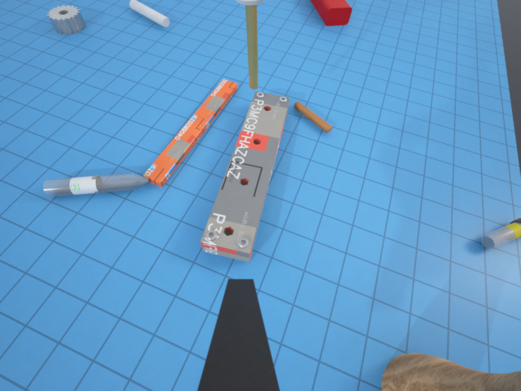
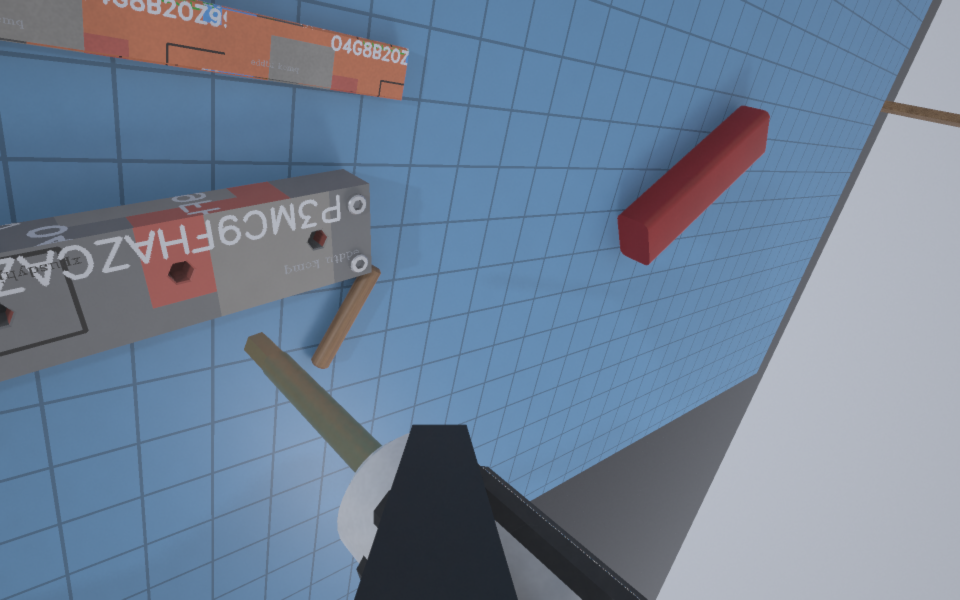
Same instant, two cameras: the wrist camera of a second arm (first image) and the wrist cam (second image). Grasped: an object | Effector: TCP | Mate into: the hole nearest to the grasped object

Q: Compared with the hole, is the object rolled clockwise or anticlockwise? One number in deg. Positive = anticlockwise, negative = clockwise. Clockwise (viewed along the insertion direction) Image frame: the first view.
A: 2
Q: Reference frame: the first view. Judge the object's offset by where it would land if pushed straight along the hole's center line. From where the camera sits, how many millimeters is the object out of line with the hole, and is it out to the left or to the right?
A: 4.0 mm, to the left
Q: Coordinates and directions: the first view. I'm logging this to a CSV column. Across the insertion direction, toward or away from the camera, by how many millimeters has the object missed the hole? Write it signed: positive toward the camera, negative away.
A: -1.6
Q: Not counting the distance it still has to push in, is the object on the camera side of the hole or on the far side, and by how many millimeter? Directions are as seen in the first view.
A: On the far side, 1.6 mm.
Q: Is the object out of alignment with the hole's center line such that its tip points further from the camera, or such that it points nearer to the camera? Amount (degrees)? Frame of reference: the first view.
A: 1° nearer
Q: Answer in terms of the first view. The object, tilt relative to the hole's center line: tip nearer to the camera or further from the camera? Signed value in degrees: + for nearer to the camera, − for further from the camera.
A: 1
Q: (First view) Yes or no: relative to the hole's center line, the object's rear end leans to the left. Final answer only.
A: Yes
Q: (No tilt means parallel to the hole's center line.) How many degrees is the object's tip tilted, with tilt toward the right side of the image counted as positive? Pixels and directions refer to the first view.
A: 4°
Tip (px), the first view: (253, 87)
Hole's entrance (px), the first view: (256, 141)
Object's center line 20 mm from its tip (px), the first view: (252, 57)
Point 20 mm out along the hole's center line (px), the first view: (258, 122)
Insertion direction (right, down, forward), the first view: [-0.05, 0.53, 0.85]
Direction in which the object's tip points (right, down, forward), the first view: [0.01, 0.54, 0.84]
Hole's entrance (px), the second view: (181, 272)
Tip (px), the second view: (256, 343)
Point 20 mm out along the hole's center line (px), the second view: (208, 304)
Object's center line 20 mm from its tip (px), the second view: (299, 387)
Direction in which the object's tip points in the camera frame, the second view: [-0.66, -0.37, 0.65]
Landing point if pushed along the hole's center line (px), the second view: (182, 257)
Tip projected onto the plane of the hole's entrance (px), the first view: (251, 139)
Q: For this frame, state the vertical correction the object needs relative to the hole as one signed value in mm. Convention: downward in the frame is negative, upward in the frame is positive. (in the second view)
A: -4.1 mm
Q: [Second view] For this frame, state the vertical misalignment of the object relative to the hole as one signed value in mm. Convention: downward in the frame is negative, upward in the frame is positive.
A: +4.1 mm
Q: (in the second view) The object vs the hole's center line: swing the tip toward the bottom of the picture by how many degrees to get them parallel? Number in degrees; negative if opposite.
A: -4
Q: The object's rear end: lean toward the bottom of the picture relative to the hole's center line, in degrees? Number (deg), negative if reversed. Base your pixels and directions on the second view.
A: -4
